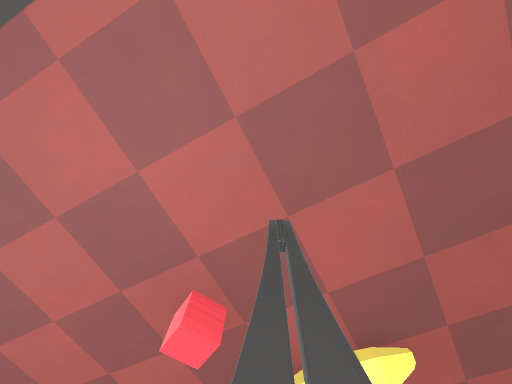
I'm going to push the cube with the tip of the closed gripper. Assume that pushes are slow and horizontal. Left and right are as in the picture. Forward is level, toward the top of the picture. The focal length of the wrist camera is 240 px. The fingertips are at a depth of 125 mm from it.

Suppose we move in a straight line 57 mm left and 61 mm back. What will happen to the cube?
It slides, and turns counterclockwise by about 35° (seen from above).
